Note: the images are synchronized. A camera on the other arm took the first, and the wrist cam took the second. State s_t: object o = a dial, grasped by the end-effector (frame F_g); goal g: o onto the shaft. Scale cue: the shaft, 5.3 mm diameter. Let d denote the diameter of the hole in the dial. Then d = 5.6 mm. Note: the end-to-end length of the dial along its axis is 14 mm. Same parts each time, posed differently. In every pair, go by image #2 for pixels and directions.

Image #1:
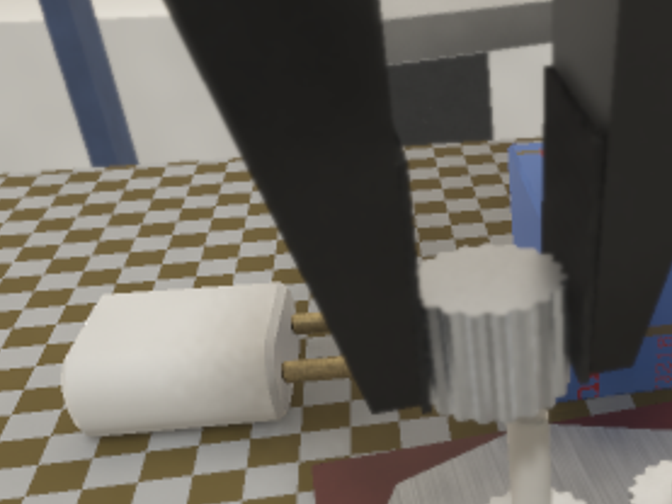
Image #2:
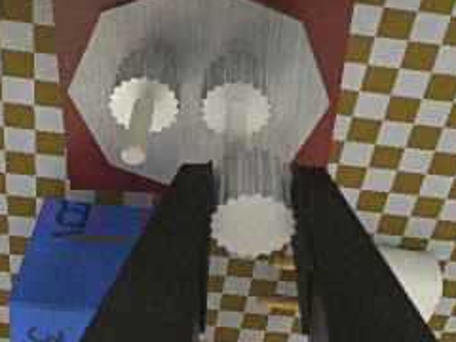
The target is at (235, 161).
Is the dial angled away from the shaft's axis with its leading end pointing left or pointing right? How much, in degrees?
0°
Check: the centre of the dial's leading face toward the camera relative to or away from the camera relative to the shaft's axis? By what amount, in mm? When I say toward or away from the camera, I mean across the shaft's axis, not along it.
0.1 mm away
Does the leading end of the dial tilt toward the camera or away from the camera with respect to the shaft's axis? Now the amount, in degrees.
0°
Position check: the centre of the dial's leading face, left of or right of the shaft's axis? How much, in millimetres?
3.7 mm right
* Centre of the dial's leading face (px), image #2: (251, 178)
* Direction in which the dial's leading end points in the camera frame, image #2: [0.00, -0.50, 0.87]

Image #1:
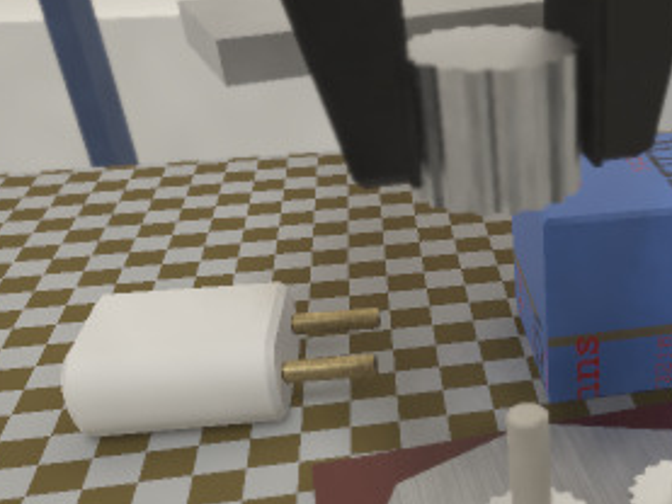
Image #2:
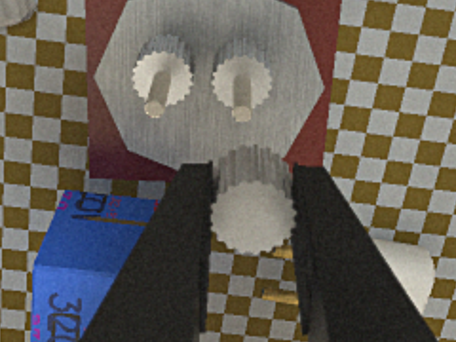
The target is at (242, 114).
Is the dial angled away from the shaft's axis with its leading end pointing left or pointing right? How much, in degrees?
0°
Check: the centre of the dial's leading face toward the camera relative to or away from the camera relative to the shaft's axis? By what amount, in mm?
0.5 mm away
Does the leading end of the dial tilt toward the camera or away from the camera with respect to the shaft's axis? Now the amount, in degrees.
0°
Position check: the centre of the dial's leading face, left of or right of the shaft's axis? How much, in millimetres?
1.8 mm right
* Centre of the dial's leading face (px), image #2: (251, 179)
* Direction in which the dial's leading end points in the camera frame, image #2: [0.00, -0.34, 0.94]

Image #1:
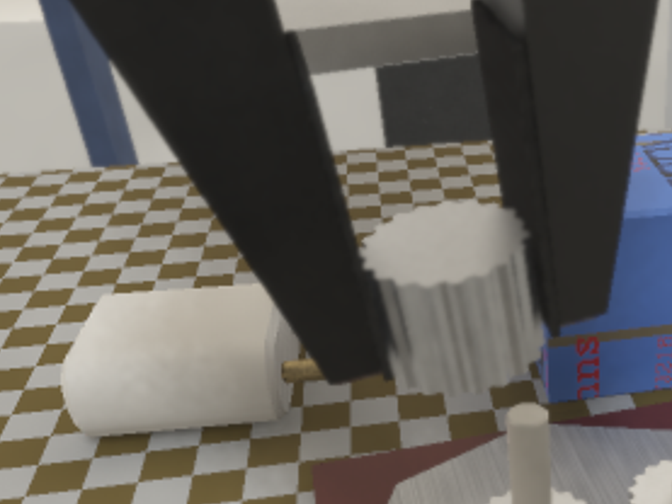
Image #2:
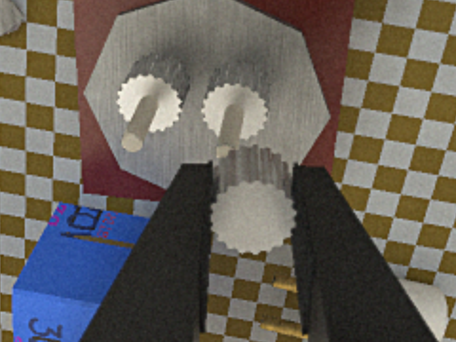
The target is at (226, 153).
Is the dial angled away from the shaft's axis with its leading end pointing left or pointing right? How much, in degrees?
5° left
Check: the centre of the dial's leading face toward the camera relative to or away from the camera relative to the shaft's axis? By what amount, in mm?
2.8 mm toward
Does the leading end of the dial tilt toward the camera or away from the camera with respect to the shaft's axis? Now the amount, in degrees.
4° away
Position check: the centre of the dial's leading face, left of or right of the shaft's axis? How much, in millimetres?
6.8 mm right
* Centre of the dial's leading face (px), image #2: (251, 179)
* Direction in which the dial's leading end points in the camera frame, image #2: [0.00, -0.34, 0.94]

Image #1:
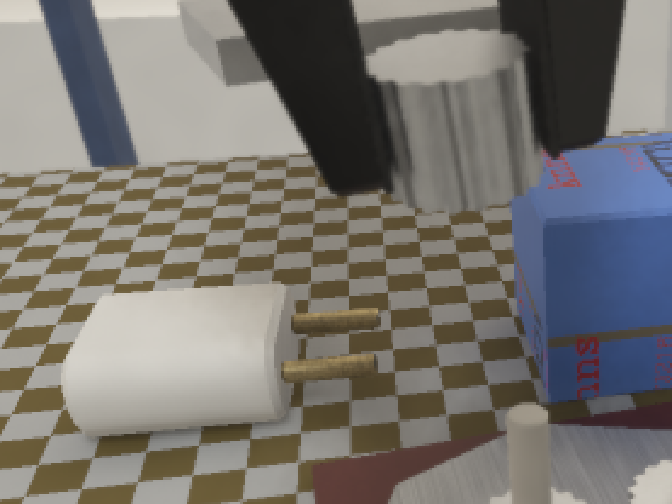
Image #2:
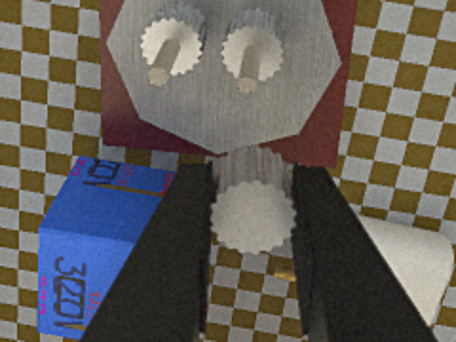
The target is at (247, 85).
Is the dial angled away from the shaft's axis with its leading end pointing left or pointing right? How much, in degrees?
5° left
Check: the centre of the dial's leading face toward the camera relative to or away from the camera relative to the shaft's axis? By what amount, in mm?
9.0 mm away
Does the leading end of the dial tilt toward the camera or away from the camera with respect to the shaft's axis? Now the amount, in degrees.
2° away
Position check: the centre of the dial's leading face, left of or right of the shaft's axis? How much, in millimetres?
4.2 mm right
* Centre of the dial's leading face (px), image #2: (251, 179)
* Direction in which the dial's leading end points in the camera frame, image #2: [0.00, -0.34, 0.94]
